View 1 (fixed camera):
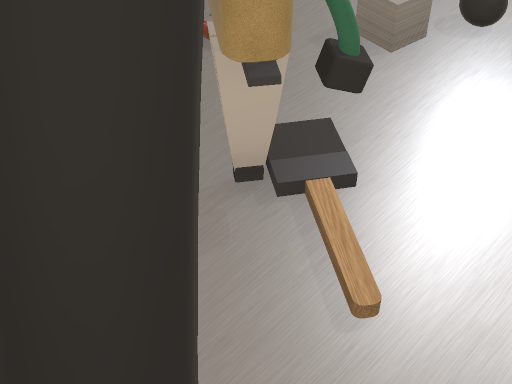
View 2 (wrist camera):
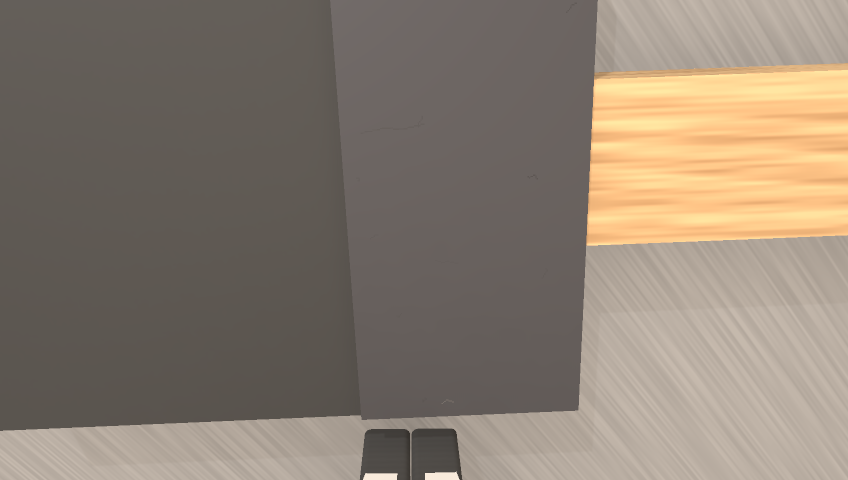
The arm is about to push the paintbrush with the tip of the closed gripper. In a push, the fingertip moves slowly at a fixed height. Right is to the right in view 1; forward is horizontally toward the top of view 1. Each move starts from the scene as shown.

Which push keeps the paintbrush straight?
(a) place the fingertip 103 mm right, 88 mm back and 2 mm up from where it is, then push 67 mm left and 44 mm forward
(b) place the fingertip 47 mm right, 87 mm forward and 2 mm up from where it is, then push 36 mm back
(b)

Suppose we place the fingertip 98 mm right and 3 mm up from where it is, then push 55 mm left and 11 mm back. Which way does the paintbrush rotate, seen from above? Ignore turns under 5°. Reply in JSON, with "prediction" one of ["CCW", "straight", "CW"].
{"prediction": "straight"}

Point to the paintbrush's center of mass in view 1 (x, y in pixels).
(317, 184)

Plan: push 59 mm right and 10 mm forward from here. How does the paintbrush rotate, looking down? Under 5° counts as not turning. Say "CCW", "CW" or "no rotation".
CW

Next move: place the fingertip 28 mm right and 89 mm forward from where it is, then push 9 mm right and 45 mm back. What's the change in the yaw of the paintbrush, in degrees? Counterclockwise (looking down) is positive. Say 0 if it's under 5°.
0

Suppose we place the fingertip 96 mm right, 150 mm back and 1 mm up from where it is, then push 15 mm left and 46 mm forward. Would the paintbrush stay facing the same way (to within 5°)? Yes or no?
Yes
